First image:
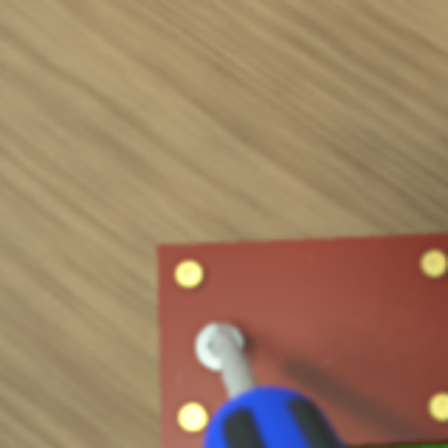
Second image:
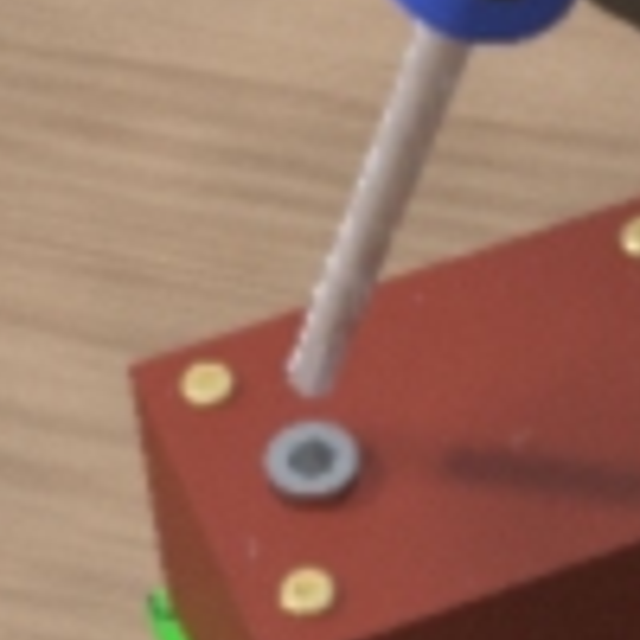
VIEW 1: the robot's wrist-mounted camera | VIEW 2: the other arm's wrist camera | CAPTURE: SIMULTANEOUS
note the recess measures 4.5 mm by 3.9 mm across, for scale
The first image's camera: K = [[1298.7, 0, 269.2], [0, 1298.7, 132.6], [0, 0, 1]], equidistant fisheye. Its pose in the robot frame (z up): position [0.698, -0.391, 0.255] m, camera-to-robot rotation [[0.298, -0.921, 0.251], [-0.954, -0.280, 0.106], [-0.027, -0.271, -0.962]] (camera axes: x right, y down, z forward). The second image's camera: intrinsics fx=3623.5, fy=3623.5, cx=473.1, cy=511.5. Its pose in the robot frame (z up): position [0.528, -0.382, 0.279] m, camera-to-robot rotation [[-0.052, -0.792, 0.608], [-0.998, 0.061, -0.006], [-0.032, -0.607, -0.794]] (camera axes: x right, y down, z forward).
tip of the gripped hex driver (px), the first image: (221, 334)
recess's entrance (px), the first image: (219, 346)
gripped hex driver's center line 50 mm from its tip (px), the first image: (254, 413)
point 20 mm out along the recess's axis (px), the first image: (211, 331)
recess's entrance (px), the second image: (311, 458)
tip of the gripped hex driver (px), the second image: (310, 377)
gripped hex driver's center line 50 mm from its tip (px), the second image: (431, 73)
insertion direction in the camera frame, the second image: [0.03, 0.61, 0.79]
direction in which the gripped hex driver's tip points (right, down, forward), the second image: [-0.21, 0.39, 0.90]
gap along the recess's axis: 0.0094 m
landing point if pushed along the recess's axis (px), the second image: (318, 448)
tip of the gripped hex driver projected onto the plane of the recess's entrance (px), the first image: (225, 341)
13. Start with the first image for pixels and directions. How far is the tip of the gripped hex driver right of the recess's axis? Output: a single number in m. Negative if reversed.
0.0009
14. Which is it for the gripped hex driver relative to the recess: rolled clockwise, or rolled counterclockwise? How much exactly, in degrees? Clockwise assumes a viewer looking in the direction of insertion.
Can't tell exactly from this view: somewhere between 4° clockwise and 24° counterclockwise. A closer look or another angle would help.
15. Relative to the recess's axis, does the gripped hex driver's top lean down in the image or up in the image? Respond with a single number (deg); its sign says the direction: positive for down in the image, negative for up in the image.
18
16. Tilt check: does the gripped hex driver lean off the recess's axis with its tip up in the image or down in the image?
up
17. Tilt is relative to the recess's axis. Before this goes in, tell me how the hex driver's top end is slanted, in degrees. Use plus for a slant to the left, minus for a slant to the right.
-8°
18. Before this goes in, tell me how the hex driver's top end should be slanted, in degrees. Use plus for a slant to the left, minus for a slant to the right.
+8°
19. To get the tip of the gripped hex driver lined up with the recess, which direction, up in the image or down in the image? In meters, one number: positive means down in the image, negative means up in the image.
0.0008
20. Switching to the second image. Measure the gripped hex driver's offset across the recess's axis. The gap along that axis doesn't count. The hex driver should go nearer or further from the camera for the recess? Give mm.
Nearer, 1.0 mm.
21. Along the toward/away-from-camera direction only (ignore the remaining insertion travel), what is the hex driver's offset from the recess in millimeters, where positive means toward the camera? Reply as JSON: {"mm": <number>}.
{"mm": -1.0}
